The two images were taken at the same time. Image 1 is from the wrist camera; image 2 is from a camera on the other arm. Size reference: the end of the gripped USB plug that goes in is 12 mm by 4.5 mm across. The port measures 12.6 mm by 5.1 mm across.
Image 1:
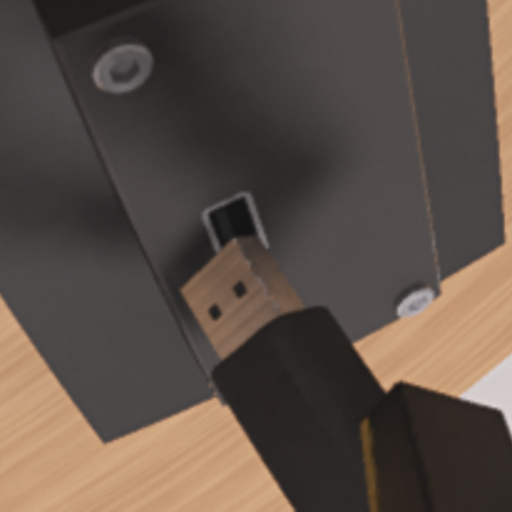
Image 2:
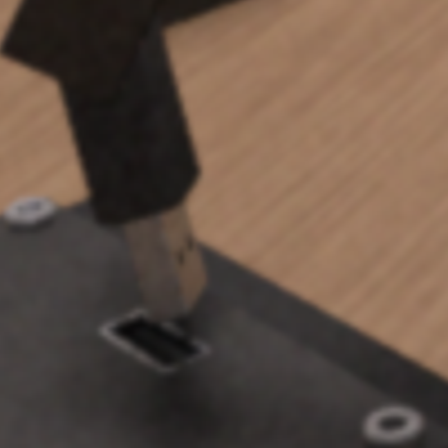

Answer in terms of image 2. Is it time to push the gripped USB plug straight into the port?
No. Swing the gripped USB plug's rear end 9 deg right and 13 deg toward the camera, pivoting on its leading end. Turn it 43 deg counterclockwise, as seen from its rear end. Shift the gripped USB plug 3.2 mm left and 2.2 mm toward the camera. Then push it straight in.
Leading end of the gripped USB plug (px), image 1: (218, 262)
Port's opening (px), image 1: (236, 231)
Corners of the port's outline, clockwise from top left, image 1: (206, 212), (244, 194), (263, 249), (227, 266)
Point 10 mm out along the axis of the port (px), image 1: (271, 287)
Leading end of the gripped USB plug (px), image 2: (179, 303)
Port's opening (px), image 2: (154, 340)
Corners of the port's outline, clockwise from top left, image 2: (104, 329), (142, 312), (205, 351), (166, 369)
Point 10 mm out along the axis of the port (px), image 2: (145, 259)
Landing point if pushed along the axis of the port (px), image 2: (181, 326)
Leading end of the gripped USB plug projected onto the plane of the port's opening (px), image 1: (208, 245)

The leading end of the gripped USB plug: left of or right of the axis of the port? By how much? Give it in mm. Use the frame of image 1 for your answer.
Left, 3.9 mm

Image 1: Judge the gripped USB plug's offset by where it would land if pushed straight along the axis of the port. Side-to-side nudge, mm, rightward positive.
3.9 mm
